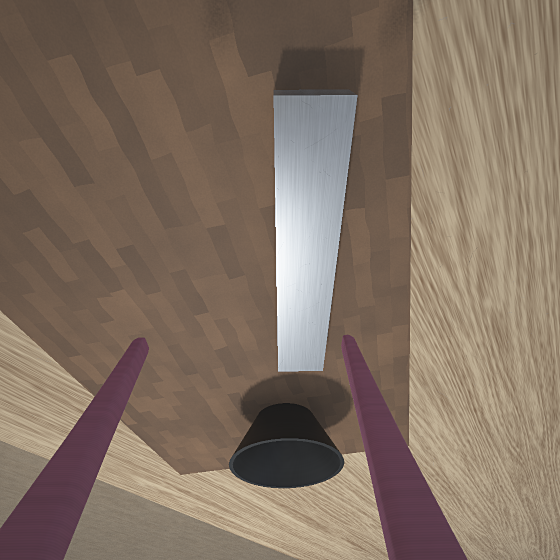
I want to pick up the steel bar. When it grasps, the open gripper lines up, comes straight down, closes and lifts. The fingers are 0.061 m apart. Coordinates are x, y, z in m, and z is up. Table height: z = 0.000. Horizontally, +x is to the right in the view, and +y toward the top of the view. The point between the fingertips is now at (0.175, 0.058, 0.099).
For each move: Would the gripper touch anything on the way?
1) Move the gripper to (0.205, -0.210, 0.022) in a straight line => Yes
